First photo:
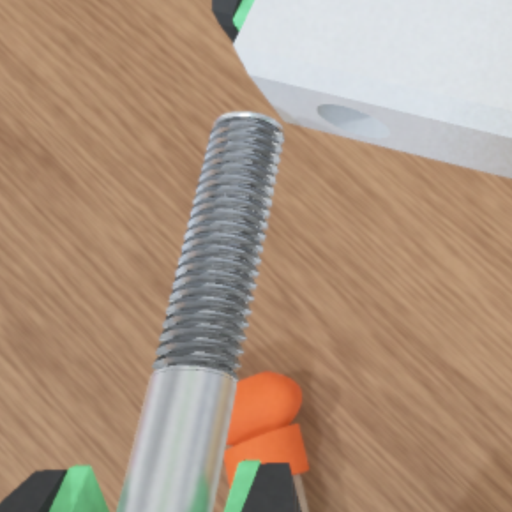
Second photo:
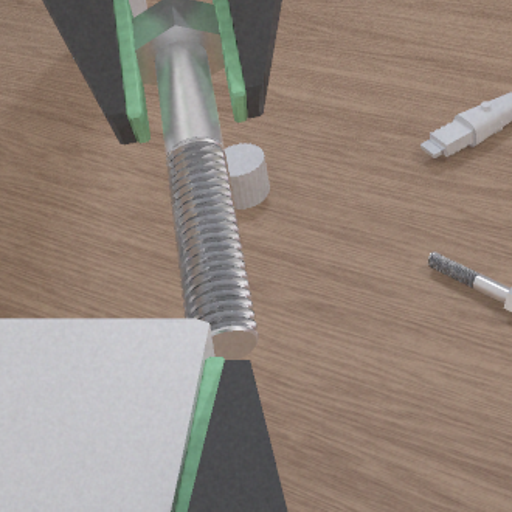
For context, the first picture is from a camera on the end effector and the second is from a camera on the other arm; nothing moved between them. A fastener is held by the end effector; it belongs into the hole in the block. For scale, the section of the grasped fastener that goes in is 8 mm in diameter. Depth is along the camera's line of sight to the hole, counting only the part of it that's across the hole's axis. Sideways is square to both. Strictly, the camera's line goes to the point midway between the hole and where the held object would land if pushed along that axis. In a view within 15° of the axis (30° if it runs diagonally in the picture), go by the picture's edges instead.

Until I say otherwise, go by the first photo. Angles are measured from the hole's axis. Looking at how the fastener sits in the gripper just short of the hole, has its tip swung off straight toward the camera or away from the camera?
Its tip has swung 16° away from the camera.

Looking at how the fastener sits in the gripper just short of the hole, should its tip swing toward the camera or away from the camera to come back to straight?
Its tip should swing 16° toward the camera.

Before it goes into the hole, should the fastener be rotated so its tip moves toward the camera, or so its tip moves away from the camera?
It should be rotated so its tip moves toward the camera.

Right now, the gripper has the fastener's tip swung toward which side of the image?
Left

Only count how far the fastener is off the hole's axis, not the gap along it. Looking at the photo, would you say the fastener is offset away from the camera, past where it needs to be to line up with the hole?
Yes

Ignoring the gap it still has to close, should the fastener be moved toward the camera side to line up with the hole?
Yes

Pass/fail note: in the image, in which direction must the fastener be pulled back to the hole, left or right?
Right

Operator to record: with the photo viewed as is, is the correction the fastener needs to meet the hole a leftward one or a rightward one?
Rightward
